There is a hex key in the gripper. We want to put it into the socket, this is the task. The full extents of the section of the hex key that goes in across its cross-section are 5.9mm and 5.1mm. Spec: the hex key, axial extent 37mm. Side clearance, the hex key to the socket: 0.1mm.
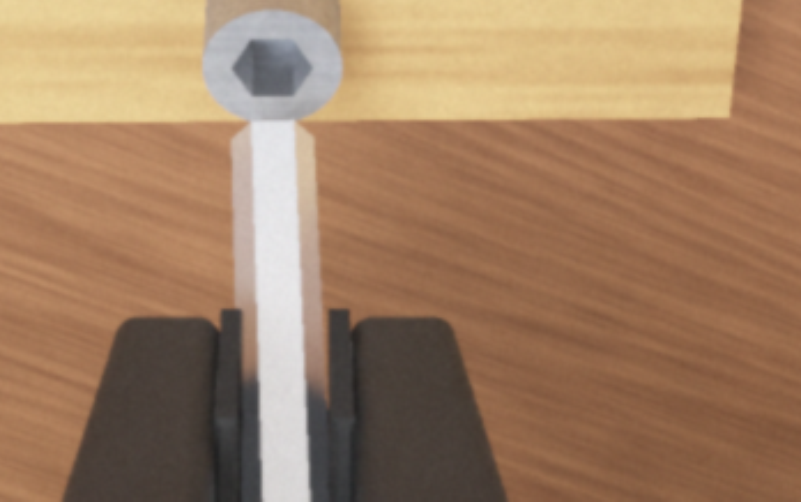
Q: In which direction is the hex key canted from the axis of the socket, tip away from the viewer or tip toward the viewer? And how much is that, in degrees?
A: toward, 24°

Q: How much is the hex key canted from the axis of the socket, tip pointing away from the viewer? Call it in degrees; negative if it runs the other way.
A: -24

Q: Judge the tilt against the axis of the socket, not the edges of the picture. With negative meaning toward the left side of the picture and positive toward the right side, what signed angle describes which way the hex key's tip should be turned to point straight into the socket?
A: +2°

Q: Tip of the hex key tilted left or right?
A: Left

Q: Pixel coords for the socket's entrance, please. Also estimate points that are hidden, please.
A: (272, 68)

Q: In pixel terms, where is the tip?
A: (272, 133)

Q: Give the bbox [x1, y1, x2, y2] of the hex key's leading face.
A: [233, 115, 311, 151]

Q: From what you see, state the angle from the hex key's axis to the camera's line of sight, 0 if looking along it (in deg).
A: 61°

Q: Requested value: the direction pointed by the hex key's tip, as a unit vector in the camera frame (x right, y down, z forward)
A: [-0.04, -0.80, 0.60]

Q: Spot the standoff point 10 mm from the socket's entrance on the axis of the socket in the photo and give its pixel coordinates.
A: (271, 151)

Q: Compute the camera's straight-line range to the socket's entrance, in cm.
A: 17.2 cm

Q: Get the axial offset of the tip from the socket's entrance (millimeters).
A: 8.0 mm

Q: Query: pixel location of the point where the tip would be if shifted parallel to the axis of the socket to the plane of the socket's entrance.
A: (273, 68)

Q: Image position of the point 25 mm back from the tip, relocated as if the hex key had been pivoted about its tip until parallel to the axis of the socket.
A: (270, 381)
